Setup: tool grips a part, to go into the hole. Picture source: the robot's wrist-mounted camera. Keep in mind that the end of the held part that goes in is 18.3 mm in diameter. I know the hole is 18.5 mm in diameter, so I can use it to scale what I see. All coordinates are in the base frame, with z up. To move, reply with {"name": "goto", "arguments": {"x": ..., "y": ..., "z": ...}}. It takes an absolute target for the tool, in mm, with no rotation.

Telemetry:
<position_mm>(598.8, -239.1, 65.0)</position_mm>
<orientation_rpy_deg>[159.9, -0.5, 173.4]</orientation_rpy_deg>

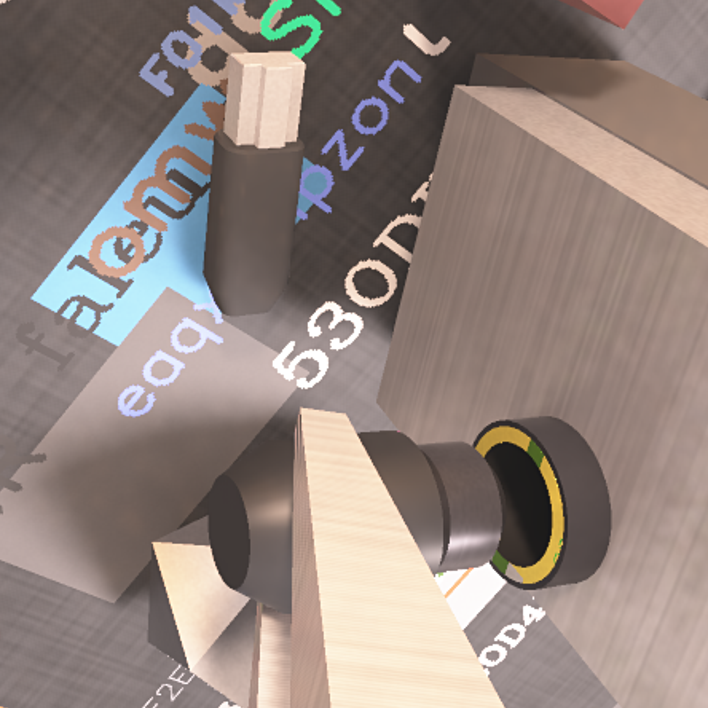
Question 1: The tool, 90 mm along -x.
{"name": "goto", "arguments": {"x": 508.8, "y": -239.1, "z": 65.0}}
